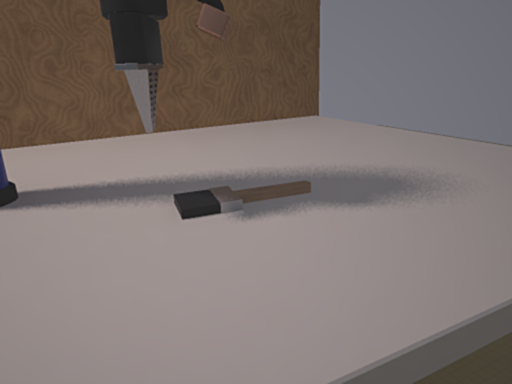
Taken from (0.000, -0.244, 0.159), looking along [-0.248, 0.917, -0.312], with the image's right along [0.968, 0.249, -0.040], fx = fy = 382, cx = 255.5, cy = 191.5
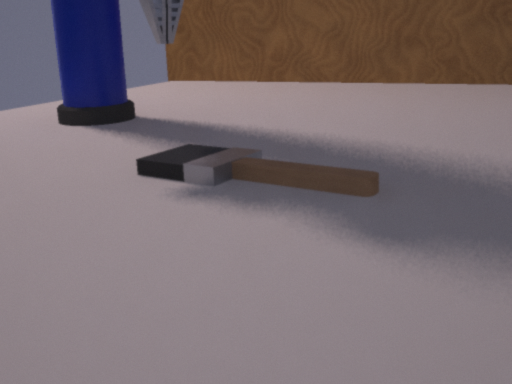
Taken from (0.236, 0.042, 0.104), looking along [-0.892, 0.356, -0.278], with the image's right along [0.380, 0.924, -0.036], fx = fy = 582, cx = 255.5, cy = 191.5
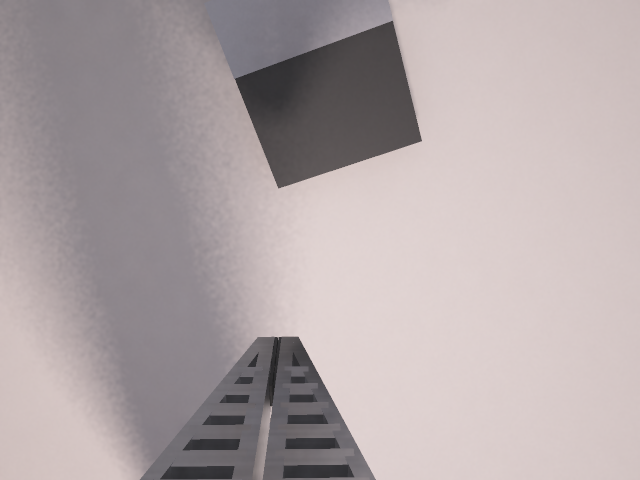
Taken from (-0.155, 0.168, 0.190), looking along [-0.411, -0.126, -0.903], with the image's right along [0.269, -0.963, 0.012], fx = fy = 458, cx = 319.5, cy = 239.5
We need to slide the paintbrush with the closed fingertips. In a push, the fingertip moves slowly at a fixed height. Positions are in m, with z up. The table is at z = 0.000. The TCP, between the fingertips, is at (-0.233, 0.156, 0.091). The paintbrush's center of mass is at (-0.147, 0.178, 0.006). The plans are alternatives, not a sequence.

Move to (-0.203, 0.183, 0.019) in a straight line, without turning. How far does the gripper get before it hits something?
All the way

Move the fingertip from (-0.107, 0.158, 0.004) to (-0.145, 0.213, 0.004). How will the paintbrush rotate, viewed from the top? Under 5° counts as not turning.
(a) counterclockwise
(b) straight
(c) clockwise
a

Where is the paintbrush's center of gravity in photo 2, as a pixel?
(233, 166)

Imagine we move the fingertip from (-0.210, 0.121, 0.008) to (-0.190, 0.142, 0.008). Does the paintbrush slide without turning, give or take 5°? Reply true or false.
true

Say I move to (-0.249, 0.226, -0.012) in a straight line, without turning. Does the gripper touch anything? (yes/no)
yes

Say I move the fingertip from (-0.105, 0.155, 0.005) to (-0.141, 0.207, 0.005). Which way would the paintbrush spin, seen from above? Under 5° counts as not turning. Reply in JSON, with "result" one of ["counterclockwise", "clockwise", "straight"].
{"result": "counterclockwise"}

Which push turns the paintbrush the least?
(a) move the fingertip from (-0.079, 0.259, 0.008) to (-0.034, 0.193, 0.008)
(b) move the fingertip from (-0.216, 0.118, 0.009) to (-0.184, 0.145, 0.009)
(b)

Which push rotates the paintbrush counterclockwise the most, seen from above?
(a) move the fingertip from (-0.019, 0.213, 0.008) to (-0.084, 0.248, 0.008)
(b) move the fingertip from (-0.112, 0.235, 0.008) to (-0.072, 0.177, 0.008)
(a)

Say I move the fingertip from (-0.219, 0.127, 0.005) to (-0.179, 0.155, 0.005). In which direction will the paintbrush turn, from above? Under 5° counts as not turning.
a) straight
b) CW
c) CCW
a

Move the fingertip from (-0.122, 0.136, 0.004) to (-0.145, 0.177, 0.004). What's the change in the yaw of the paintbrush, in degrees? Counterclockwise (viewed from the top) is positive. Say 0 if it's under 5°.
0

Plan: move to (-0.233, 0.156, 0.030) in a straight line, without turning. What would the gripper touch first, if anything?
Nothing

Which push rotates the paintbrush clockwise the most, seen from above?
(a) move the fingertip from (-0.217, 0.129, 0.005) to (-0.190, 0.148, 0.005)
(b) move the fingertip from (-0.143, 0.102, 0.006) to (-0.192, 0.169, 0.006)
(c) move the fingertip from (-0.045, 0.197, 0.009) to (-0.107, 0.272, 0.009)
(b)
